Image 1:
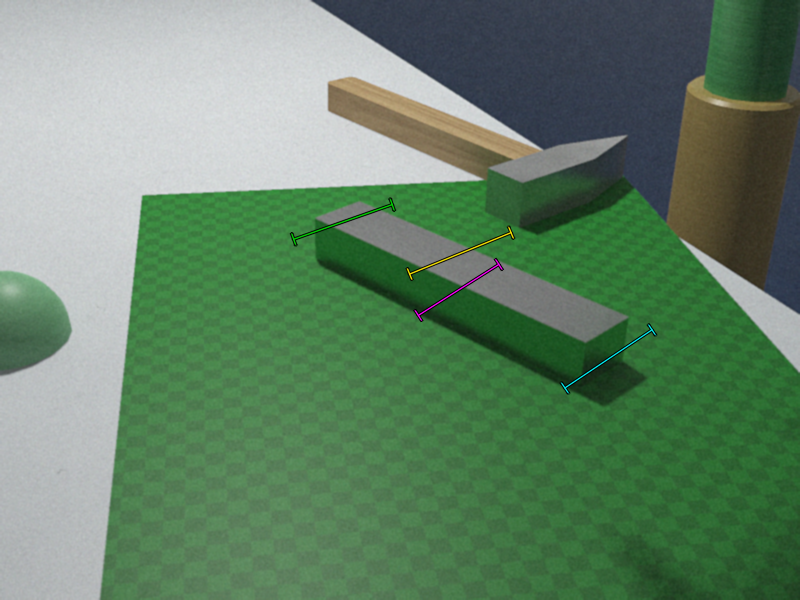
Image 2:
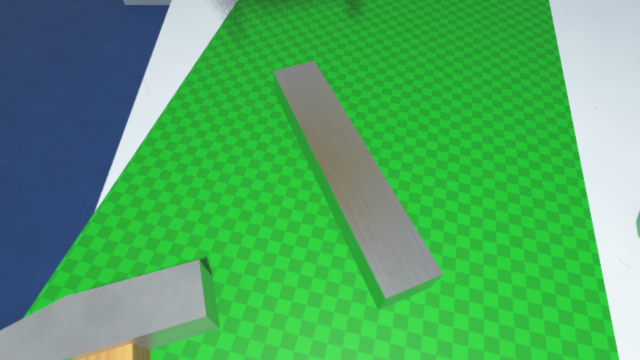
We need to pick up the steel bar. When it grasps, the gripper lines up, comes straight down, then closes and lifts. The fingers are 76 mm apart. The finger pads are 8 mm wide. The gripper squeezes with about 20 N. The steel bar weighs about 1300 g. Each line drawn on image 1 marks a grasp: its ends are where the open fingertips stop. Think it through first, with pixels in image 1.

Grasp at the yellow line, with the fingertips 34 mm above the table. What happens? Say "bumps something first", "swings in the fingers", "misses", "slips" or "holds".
Open fingertips: [409, 274] and [511, 232]
Way in: clear.
Between the pads: nothing. They close 8 mm short of it.
Answer: misses
